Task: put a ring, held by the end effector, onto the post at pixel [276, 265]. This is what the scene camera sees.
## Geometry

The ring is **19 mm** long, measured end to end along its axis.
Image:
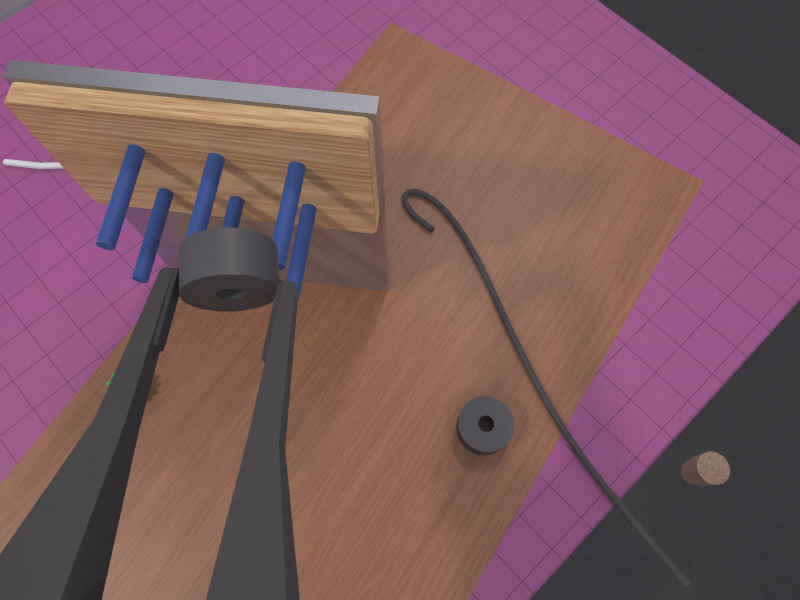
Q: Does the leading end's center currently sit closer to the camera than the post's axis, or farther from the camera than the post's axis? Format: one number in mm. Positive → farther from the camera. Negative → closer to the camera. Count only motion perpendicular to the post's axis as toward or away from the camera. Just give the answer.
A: -32.3

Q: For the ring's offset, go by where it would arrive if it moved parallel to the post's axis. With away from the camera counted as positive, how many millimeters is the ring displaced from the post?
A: -32.3 mm

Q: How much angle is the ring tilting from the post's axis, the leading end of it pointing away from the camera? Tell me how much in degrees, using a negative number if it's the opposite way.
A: +4

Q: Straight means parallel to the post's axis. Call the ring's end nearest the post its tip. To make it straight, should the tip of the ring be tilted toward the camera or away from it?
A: The tip should be tilted 4° toward the camera.

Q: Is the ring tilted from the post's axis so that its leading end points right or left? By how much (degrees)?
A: 13 deg left

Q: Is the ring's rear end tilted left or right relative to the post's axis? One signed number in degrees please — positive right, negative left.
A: +13

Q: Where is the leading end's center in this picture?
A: (229, 249)

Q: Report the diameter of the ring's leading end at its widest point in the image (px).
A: 98

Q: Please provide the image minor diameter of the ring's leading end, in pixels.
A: 42

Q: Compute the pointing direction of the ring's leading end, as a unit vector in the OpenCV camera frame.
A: [-0.12, -0.93, 0.35]

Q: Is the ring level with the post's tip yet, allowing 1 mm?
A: No

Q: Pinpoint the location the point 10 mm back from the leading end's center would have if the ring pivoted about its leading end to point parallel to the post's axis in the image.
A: (223, 272)

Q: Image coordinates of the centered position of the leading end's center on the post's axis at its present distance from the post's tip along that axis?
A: (271, 286)

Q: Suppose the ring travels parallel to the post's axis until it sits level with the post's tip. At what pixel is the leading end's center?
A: (235, 226)

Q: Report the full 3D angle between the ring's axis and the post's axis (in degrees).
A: 14
